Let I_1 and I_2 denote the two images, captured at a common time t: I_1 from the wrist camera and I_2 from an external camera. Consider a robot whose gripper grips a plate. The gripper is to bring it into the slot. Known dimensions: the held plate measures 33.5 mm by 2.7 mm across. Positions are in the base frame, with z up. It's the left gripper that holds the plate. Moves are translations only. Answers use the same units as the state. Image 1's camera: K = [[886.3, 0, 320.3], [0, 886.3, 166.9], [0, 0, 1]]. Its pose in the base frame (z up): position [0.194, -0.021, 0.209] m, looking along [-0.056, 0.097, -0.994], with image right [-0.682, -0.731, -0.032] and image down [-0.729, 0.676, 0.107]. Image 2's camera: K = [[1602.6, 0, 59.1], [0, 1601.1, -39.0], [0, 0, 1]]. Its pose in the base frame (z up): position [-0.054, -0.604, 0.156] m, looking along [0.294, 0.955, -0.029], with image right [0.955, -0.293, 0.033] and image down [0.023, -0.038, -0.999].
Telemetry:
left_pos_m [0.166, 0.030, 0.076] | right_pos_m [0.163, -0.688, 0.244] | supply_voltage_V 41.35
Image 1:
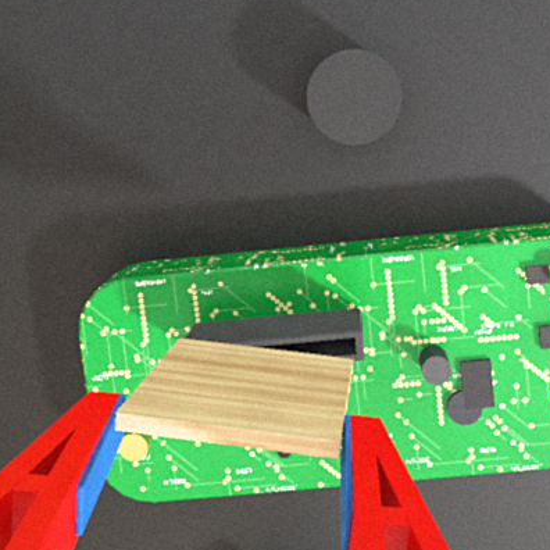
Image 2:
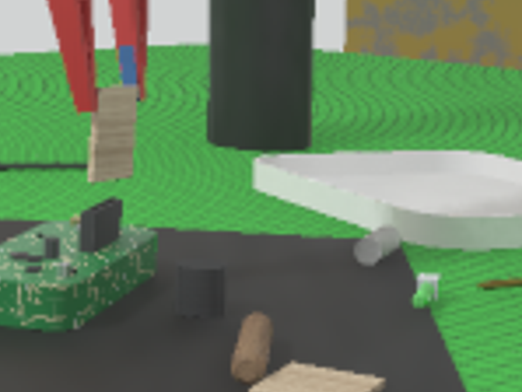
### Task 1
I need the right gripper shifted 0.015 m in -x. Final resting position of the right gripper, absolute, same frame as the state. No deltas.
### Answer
[0.148, -0.688, 0.244]
